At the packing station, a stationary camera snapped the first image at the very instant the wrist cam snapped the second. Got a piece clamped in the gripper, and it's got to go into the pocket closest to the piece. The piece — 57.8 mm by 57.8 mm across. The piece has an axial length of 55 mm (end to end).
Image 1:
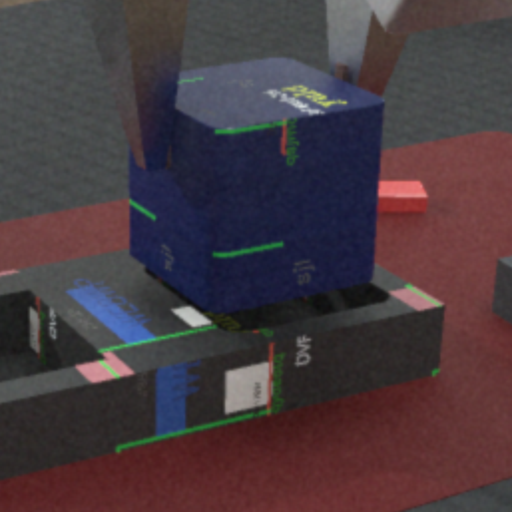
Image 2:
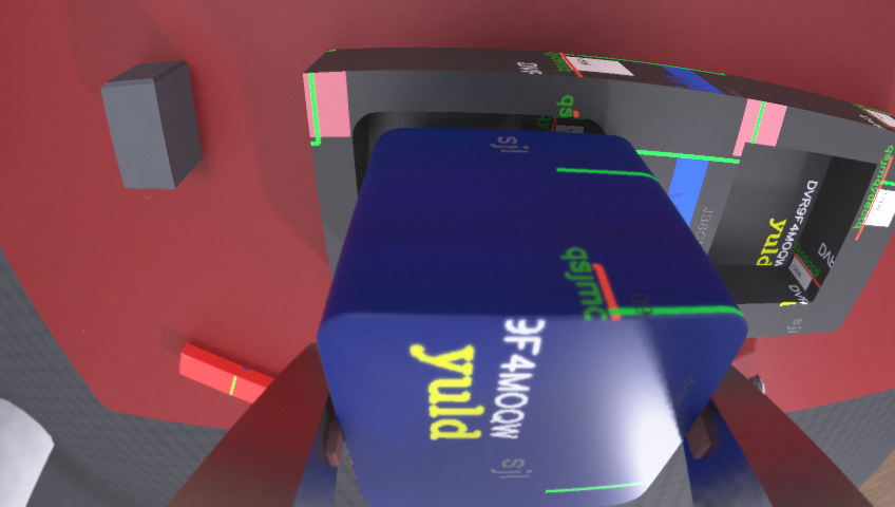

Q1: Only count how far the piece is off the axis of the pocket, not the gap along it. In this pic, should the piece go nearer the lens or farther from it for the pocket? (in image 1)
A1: Farther

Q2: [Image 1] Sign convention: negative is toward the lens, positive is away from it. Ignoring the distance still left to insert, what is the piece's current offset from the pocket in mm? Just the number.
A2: -2.7

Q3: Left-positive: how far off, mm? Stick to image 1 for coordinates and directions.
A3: 5.0 mm

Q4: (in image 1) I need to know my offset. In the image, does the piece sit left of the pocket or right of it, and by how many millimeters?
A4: Left of it, 5.0 mm
